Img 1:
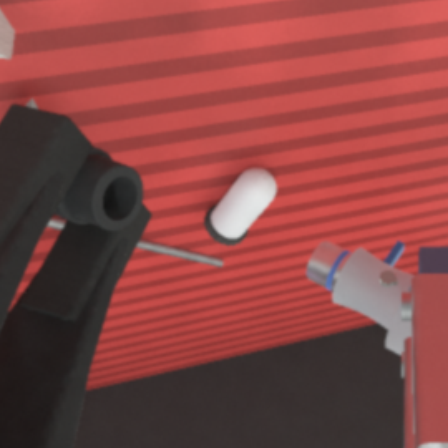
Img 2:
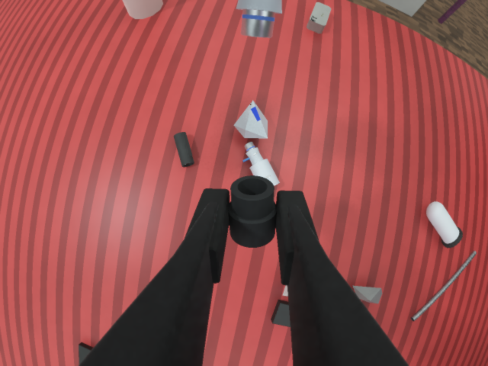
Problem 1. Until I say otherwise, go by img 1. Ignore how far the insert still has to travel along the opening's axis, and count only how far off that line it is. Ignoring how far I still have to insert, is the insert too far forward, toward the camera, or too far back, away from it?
It's too far back.
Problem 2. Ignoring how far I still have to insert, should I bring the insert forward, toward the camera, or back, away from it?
I should bring it forward.
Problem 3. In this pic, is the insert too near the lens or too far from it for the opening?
Too far
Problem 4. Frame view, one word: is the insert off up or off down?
up
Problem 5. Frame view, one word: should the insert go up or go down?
down
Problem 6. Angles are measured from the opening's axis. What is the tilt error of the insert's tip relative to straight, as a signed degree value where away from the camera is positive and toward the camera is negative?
-4°
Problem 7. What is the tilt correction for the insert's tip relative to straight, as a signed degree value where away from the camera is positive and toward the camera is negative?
+4°
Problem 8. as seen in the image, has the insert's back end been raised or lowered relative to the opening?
it's been lowered.
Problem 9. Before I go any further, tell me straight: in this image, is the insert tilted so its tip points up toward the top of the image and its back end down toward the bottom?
Yes
